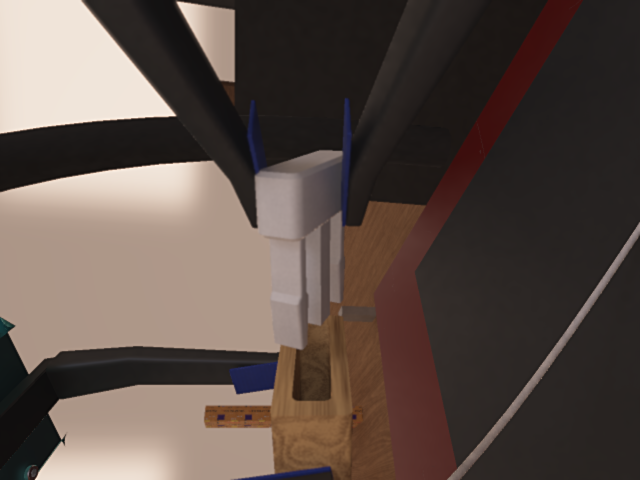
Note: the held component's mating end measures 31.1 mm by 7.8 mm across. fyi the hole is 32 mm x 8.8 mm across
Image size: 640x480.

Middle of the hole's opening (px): (312, 356)
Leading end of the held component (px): (312, 318)
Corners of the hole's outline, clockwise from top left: (298, 323), (329, 323), (332, 400), (291, 401)
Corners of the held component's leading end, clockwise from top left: (319, 293), (343, 298), (302, 350), (273, 342)
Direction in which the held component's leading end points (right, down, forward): [0.01, 0.94, 0.34]
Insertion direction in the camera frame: [0.02, 0.94, 0.34]
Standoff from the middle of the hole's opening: 5.5 mm
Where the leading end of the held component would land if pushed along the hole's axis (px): (312, 336)
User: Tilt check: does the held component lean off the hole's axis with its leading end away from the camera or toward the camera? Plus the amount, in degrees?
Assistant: 0 degrees
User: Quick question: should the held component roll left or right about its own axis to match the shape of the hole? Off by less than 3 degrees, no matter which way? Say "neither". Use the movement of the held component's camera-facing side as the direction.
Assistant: Right
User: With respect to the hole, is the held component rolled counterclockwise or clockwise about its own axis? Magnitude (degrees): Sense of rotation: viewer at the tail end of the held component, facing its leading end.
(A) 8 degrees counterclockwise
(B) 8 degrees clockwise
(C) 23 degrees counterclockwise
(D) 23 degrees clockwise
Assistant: D
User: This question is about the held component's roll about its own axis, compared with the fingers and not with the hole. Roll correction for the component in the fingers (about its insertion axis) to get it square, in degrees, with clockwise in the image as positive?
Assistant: -23°
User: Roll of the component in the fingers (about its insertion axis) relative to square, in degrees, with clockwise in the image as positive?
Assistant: 23°
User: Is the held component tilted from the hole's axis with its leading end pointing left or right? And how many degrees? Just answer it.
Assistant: 0 degrees
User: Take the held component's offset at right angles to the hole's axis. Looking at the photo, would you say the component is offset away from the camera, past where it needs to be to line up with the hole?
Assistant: Yes
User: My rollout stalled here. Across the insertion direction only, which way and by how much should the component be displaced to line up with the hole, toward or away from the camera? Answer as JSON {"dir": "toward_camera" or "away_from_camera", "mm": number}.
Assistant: {"dir": "toward_camera", "mm": 9.1}
